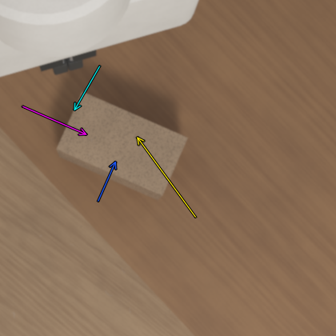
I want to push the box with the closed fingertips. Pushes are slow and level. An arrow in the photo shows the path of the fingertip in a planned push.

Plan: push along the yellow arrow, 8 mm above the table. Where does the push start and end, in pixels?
From [195, 217] to [137, 137]

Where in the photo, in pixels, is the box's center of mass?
[121, 147]

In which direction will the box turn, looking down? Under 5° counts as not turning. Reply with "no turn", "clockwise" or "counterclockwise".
counterclockwise
